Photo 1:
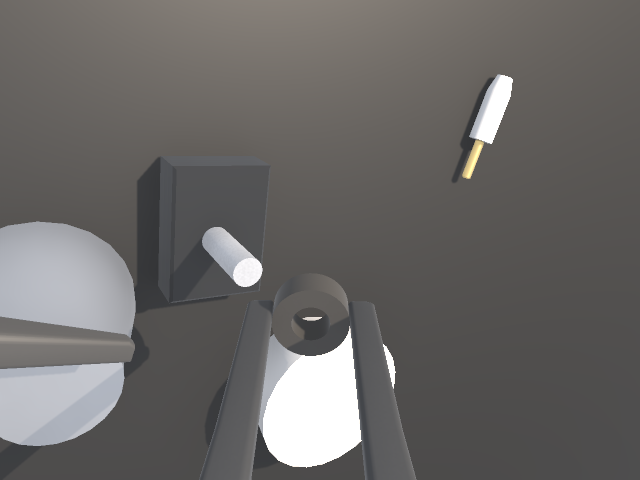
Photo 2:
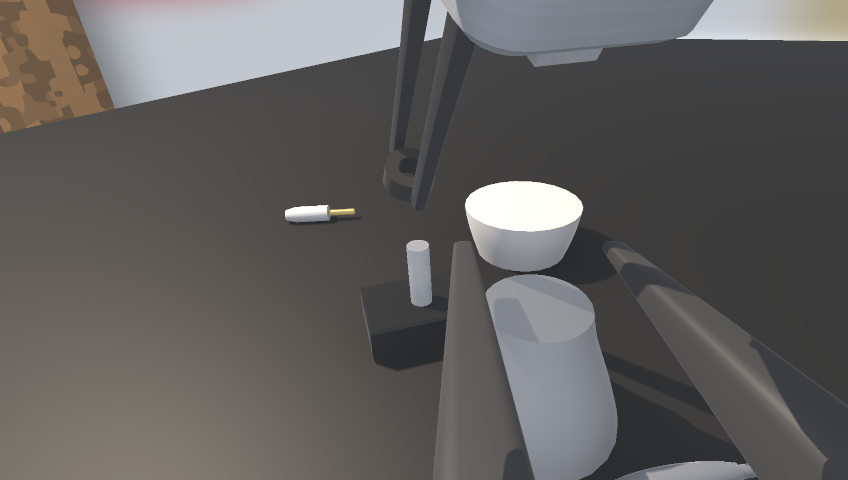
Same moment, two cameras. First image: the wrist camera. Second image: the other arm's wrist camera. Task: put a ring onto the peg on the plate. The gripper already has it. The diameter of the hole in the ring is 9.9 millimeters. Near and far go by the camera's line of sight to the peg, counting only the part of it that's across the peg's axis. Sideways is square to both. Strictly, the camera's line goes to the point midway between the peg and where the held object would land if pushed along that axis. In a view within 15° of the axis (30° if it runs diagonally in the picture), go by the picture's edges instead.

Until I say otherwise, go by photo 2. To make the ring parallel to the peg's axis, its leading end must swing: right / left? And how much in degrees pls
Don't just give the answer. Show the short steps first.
Leading end at [408, 182]
10 mm back along its center line: [411, 165]
If it were straight, that would be at [406, 158]
The difference has a component of 4.7 px right
At about 2.6 px/mm, that's 4.7 / 2.6 = 1.8 mm
Its back end leans asin(1.8 / 10) = 10° that way, so its leading end points left
Final answer: Right, 10°
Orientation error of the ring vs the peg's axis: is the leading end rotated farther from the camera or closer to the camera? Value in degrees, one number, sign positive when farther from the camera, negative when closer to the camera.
28
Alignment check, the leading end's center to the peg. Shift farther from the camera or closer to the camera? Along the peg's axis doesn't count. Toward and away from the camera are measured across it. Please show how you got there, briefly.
Photo 2: leading end at [408, 182], peg at [417, 245]
Photo 1: leading end at [311, 305], peg at [247, 272]
Let g be the gap along the axis, d the offset away from photo 2's camera, and s the offset to the right in photo 2
s ≈ -1.9 mm
In photo 2 it looks 25.4 mm out along the axis: 0.86 g + 0.51 d = 25.4
In photo 1 it looks 5.8 mm across the axis (right is positive): 0.58 d - 0.82 s = 5.8
Solving: g = 25.2 mm, d = 7.3 mm
Final answer: Closer
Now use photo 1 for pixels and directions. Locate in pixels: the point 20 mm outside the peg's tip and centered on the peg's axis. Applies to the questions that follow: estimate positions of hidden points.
[277, 301]
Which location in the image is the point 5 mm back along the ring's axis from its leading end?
[310, 315]
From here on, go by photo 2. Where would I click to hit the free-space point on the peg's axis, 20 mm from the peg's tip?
[414, 201]
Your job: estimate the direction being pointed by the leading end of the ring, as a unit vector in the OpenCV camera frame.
[-0.15, 0.54, 0.83]
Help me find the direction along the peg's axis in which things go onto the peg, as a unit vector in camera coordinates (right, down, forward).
[0.06, 0.87, 0.49]
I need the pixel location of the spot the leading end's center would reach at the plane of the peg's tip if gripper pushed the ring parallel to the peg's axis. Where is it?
[412, 237]
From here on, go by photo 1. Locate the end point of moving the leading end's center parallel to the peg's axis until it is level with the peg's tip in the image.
[271, 268]
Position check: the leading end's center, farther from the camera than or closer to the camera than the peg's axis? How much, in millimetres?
Farther, 5.1 mm
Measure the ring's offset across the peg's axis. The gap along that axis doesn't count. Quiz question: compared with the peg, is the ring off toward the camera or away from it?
Away from it
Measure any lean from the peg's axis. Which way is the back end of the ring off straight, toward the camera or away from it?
Toward the camera, by 18°.
